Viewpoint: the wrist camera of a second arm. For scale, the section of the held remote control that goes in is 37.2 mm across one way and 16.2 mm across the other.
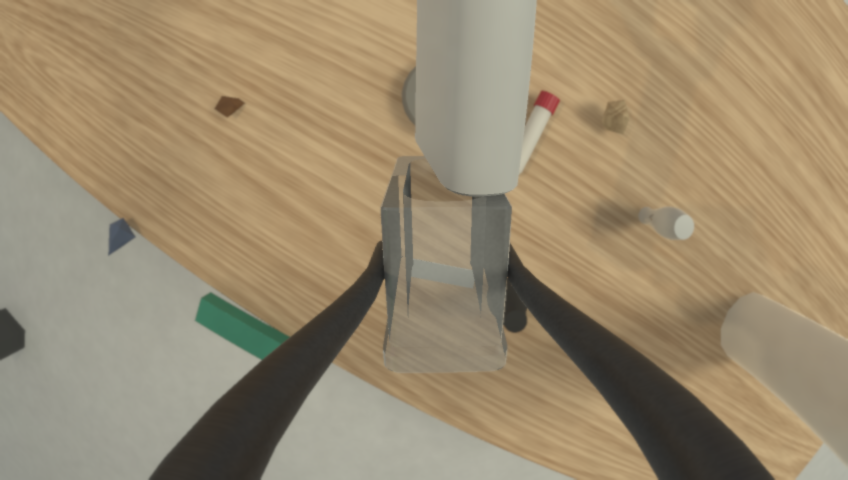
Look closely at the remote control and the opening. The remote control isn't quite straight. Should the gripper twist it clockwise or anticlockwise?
clockwise
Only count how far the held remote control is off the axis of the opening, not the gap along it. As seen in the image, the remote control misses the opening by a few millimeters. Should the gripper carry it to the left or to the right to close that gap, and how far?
To the left, 4.1 mm
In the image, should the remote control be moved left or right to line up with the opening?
Left
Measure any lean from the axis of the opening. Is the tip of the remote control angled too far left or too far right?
Too far left
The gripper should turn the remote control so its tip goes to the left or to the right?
So the tip goes to the right.
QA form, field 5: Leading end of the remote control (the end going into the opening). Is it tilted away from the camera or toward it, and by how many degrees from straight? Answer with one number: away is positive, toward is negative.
10°
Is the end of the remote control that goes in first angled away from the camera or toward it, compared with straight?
away
